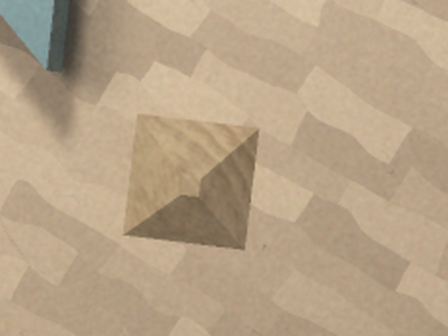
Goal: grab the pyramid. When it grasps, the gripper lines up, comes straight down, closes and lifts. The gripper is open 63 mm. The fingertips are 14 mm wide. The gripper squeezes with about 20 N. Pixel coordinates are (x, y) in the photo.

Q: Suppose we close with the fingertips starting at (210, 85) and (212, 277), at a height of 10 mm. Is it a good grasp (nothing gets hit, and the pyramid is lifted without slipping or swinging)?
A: No.
